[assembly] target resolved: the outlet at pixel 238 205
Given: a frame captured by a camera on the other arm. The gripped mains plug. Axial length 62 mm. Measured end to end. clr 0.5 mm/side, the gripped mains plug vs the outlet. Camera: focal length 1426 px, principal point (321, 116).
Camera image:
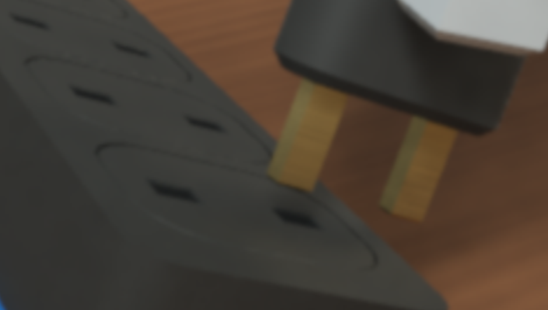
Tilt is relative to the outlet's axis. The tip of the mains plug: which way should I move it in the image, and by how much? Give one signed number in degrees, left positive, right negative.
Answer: 2°
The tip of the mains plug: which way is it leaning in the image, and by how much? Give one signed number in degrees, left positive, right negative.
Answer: -2°
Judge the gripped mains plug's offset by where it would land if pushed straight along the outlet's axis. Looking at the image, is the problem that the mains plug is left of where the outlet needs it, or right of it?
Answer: It's right of it.
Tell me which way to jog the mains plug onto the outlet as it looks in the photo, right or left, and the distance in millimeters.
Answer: Left, 14.9 millimeters
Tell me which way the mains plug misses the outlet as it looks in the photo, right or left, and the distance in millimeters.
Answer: Right, 14.9 millimeters
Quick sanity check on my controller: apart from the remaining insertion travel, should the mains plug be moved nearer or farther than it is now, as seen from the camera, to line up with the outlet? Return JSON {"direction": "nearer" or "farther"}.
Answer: {"direction": "nearer"}
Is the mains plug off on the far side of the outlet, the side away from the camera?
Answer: Yes
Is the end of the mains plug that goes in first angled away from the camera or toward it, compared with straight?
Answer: toward
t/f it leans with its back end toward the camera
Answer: false
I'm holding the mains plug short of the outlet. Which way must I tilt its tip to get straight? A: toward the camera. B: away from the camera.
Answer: B
